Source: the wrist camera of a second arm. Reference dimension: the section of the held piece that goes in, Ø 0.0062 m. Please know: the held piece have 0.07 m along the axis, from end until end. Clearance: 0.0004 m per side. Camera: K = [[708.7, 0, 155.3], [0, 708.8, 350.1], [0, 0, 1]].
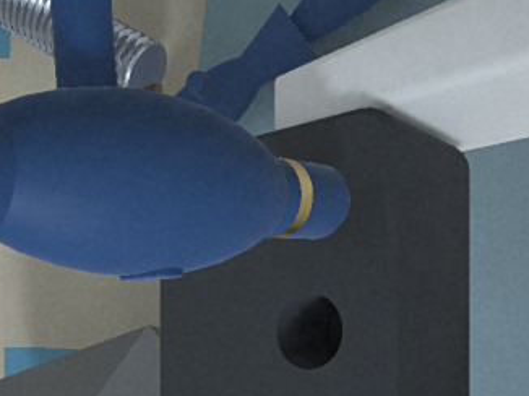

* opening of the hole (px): [308, 331]
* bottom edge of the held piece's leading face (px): [321, 232]
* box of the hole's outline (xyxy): [276, 292, 342, 369]
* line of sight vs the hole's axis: 33°
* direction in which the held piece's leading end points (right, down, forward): [0.74, -0.09, 0.67]
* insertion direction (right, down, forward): [0.71, 0.00, 0.71]
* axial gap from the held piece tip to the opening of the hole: 2.6 mm
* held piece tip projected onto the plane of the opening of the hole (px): [340, 207]
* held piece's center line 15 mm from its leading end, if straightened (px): [209, 171]
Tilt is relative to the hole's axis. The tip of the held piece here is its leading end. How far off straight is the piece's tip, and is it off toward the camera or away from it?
2°, toward the camera
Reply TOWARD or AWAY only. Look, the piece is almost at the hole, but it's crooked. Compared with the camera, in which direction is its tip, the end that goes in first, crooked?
TOWARD
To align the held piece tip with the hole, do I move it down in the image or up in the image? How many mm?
11.3 mm down
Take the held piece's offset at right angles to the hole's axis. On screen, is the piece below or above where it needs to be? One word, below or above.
above
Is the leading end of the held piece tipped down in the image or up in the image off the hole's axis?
up
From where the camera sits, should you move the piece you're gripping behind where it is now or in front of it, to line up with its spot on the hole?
Behind
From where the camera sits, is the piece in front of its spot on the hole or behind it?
in front
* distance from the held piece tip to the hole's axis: 11.3 mm
